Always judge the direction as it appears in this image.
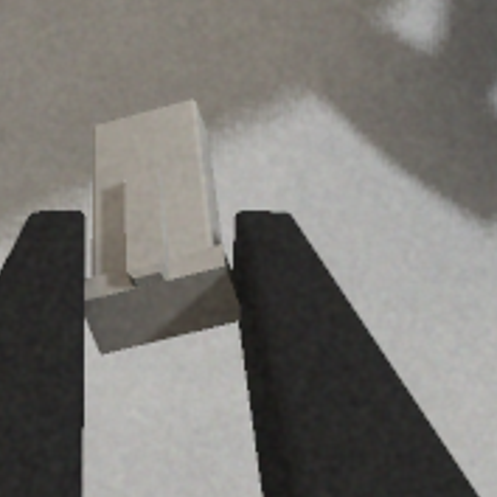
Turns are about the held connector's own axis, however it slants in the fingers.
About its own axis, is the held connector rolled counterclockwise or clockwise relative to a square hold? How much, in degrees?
18° counterclockwise
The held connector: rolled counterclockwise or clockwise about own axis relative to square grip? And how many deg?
18° counterclockwise
